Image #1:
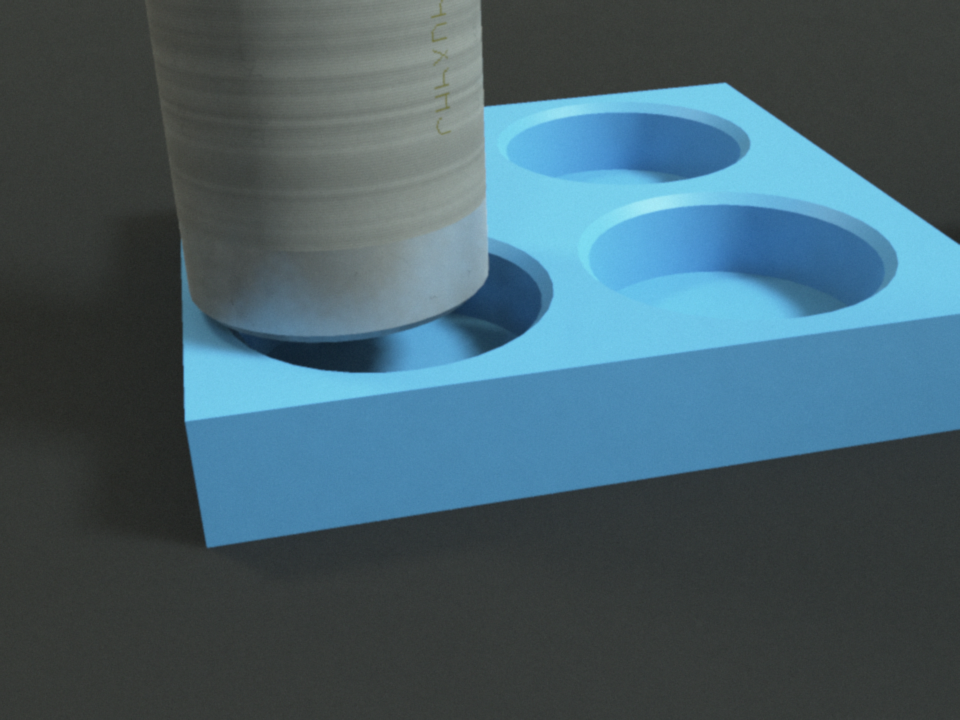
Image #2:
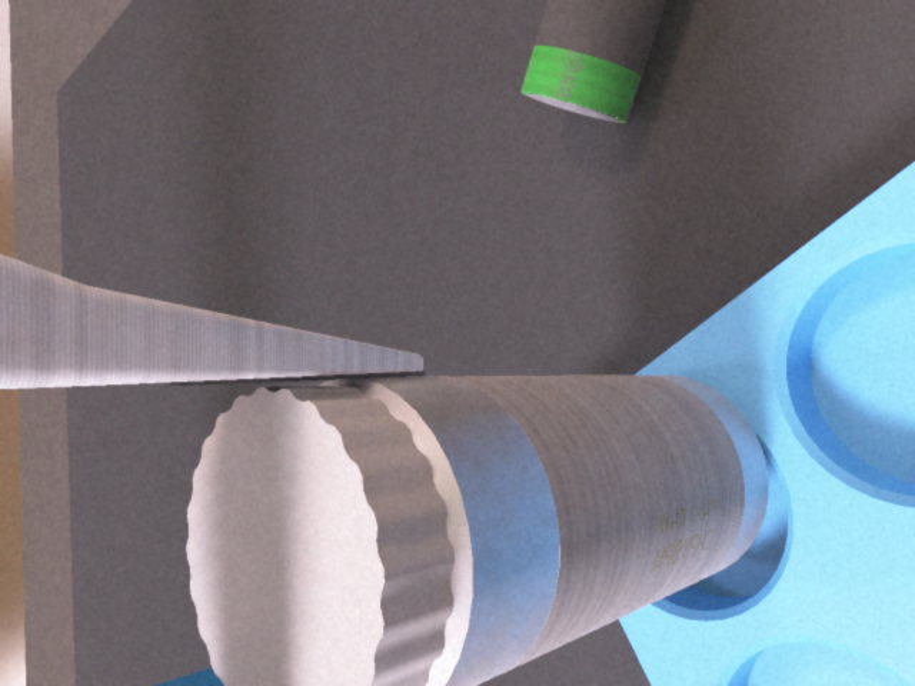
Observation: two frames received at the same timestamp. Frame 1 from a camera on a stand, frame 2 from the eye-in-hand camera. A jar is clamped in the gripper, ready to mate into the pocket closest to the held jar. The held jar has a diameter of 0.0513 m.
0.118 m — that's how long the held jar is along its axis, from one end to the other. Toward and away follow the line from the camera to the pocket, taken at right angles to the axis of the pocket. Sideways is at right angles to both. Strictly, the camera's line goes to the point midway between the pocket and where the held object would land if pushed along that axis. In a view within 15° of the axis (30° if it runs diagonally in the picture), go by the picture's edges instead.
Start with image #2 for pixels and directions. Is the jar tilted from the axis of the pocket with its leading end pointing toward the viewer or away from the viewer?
away
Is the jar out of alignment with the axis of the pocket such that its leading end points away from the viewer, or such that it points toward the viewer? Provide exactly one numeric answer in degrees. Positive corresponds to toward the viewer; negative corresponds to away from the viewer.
-3
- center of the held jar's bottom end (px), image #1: x=341, y=283
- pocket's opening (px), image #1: x=388, y=291
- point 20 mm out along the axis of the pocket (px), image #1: x=380, y=182
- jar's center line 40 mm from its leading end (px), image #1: x=320, y=51
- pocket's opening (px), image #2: x=679, y=506
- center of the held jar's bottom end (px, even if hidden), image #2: x=670, y=474
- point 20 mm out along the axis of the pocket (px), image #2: x=637, y=518
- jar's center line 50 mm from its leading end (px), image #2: x=556, y=499
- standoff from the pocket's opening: 1.3 mm
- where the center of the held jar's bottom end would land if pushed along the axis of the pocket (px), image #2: x=672, y=473
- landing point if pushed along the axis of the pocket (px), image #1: x=341, y=290
